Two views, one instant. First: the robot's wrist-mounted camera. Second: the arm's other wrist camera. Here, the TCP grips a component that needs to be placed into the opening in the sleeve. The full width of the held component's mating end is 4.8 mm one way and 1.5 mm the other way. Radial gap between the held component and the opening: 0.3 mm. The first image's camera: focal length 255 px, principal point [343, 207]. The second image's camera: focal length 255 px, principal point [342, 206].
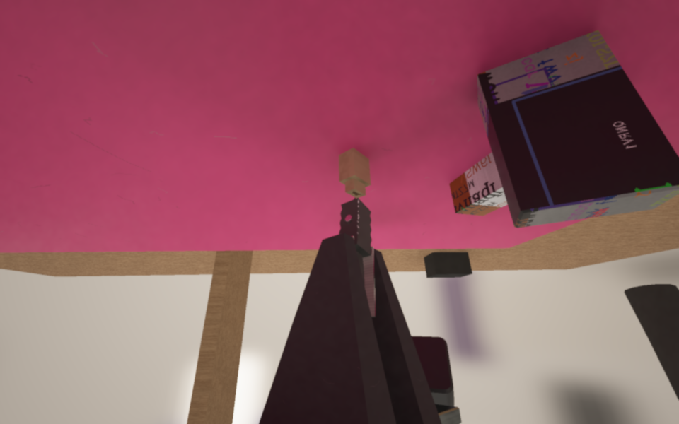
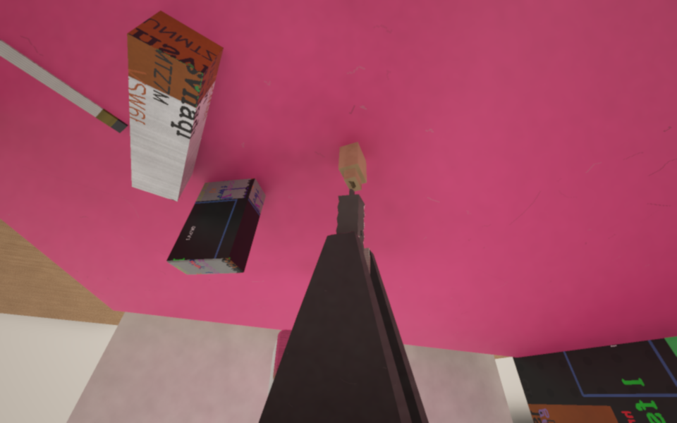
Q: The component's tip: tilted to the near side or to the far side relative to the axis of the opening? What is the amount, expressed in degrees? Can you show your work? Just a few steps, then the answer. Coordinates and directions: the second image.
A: Tip at [352, 190]
10 mm back along its center line: [351, 211]
If it were straight, that would be at [352, 208]
The difference has a component of 3.9 px to the far side
At about 1.4 px/mm, that's 3.9 / 1.4 = 2.8 mm
Its back end leans asin(2.8 / 10) = 16° that way, so its tip points to the near side
=> Near side, 16 degrees
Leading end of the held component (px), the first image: [356, 200]
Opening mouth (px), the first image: [355, 193]
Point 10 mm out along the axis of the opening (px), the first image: [356, 213]
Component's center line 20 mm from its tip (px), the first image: [355, 236]
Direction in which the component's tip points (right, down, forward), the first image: [0.05, -0.78, 0.62]
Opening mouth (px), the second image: [352, 184]
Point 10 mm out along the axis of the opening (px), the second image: [352, 201]
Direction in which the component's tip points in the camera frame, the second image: [0.05, -0.93, 0.36]
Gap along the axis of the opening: 3.6 mm
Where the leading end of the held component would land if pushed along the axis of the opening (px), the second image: [352, 184]
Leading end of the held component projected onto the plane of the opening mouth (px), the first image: [356, 193]
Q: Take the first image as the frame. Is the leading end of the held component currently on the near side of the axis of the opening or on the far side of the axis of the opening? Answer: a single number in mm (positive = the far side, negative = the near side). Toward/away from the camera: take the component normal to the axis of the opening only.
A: -0.1
